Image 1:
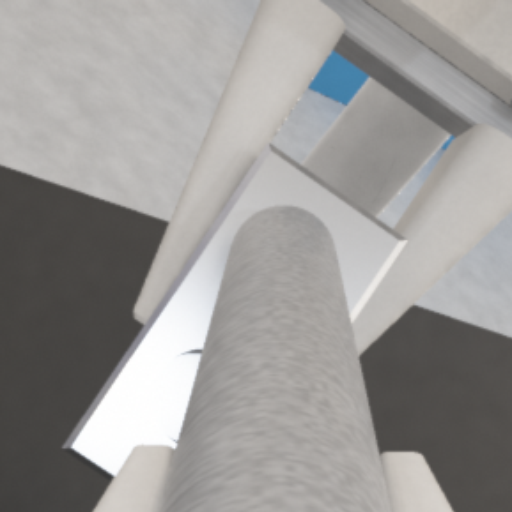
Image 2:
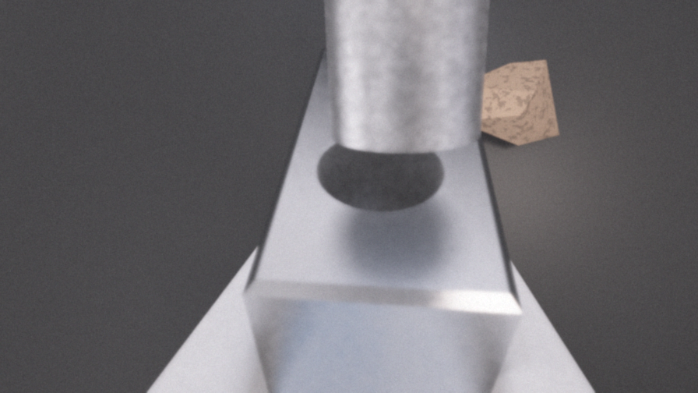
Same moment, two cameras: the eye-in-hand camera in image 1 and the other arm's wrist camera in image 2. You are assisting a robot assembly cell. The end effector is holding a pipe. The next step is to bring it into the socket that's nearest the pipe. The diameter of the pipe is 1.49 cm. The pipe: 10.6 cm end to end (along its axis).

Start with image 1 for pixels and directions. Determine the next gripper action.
Swing the pipe's rear end 9° right and 18° up in the image, pivoting on its leading end. Shift the pipe 5 mm down in the image. Then slide it straight in.

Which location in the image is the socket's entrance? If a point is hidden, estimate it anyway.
(272,297)

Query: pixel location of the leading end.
(282,258)

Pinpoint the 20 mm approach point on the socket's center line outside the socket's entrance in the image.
(294,283)

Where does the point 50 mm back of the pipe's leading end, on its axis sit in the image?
(279,362)

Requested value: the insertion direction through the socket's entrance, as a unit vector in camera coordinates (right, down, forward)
[-0.06, -0.05, 1.00]

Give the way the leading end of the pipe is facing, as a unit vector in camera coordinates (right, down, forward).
[0.09, -0.36, 0.93]

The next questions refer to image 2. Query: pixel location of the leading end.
(404,133)

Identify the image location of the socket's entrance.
(380,168)

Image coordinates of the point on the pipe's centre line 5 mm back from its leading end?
(404,83)

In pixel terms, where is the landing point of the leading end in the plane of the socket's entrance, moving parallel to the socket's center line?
(400,191)

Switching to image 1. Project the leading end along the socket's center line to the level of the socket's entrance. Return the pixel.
(274,265)
